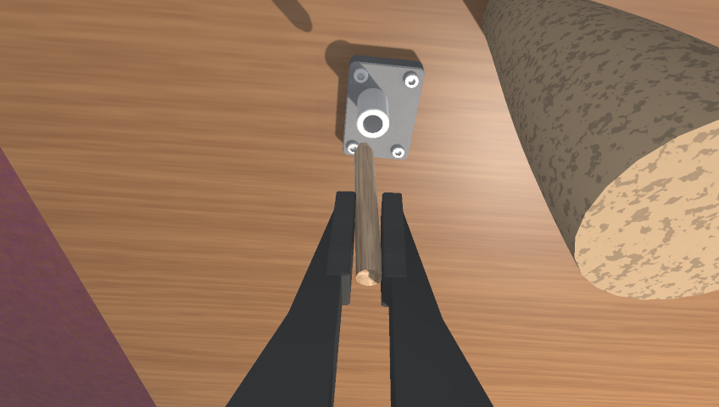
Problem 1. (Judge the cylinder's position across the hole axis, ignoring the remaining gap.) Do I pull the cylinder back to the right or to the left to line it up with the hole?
right
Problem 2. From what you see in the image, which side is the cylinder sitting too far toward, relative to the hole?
The left
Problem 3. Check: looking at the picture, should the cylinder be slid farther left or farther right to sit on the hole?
Farther right
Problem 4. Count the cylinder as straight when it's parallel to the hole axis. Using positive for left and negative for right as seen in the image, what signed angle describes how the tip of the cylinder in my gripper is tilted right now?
2°
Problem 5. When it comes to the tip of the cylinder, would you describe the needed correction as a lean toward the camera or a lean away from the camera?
Away
